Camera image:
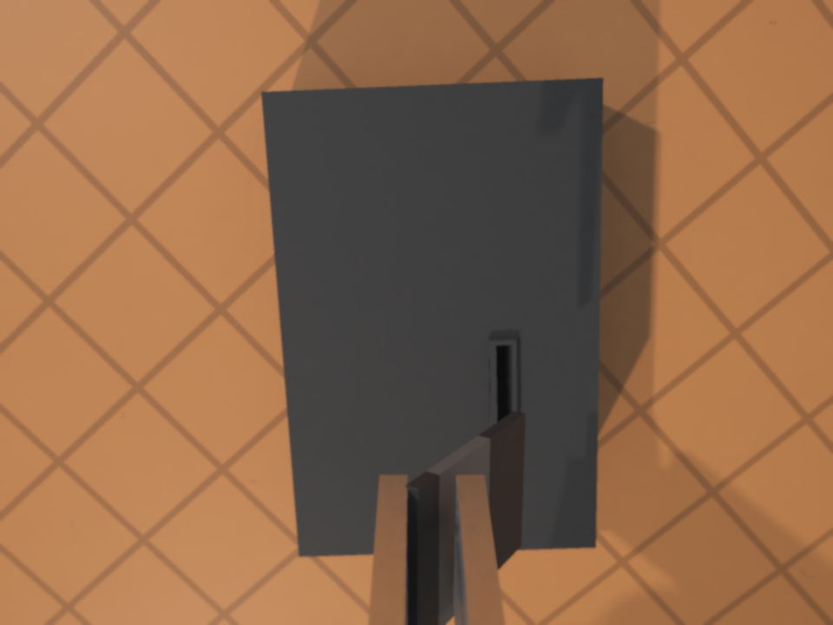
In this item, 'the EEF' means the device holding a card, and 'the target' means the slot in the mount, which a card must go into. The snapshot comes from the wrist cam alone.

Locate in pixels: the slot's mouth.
(504, 406)

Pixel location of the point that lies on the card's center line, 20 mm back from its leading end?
(457, 531)

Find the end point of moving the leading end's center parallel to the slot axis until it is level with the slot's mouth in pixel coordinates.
(503, 427)

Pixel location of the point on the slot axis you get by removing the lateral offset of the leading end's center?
(520, 455)

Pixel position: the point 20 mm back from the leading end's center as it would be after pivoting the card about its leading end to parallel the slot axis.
(536, 541)

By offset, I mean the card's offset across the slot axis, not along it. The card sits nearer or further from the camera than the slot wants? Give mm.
Further, 4 mm.

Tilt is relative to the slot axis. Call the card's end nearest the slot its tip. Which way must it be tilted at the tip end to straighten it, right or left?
left

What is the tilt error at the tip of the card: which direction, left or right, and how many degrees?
Right, 32°

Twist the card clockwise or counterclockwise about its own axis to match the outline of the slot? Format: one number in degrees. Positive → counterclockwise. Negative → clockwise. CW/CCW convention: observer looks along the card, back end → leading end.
2

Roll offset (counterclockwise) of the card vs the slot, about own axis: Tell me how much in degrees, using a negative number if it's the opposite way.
-2

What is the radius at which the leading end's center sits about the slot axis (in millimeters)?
4
